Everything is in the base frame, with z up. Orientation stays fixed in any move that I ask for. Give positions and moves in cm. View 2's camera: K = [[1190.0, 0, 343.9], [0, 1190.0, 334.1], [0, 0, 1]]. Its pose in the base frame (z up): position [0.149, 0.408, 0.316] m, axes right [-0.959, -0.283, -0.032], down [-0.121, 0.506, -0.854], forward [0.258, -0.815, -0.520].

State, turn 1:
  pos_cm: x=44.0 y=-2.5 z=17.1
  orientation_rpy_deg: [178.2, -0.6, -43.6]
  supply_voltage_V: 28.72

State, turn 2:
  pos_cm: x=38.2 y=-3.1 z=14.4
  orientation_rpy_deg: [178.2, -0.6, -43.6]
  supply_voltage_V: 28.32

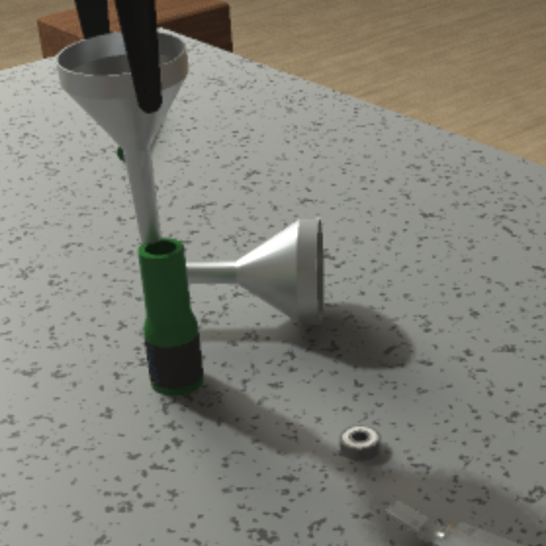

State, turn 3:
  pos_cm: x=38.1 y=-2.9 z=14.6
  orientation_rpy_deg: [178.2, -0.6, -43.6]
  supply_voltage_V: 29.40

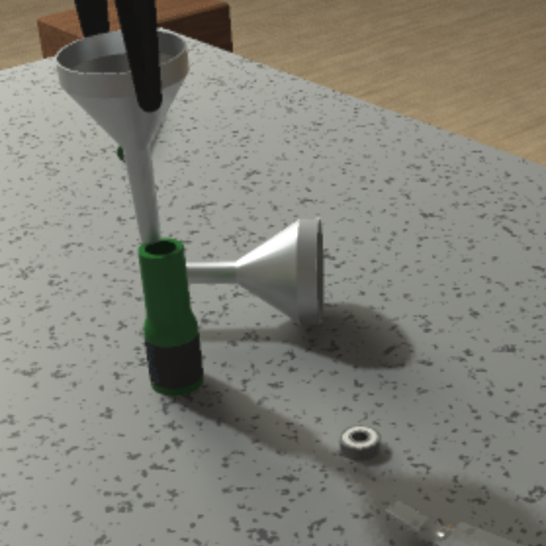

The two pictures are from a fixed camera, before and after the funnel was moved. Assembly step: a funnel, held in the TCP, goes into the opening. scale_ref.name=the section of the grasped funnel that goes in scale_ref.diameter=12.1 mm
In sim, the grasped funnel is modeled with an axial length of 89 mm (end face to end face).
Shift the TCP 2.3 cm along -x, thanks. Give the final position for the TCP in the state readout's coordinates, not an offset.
x=35.8 y=-2.9 z=14.6
